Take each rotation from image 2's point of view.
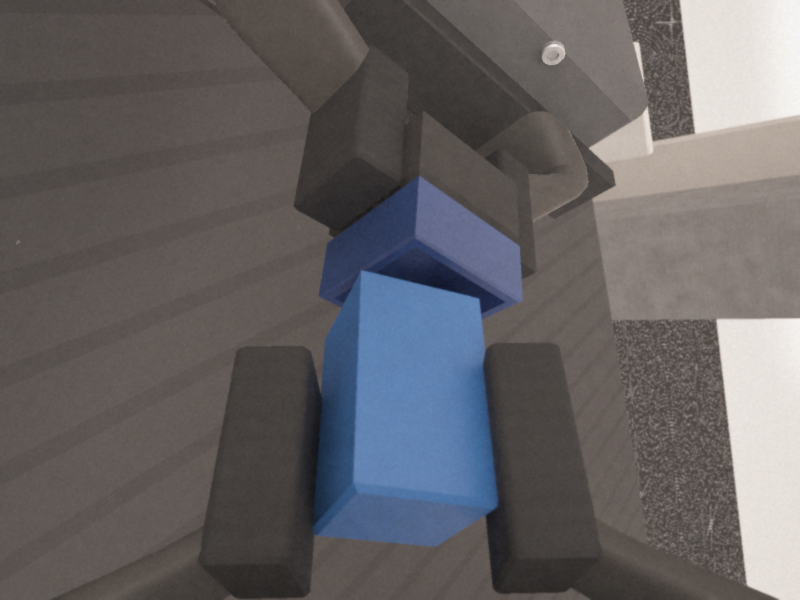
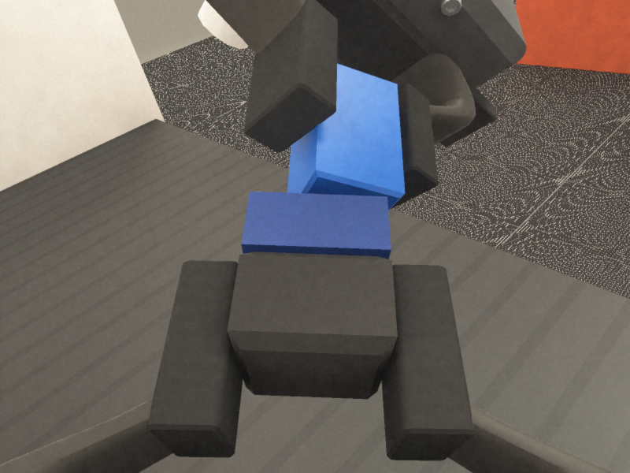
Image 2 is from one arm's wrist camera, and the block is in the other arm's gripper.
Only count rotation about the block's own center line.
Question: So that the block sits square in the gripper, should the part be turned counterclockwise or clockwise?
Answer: Clockwise
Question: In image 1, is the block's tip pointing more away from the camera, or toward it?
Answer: Away
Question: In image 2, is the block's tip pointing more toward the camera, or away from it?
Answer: Toward
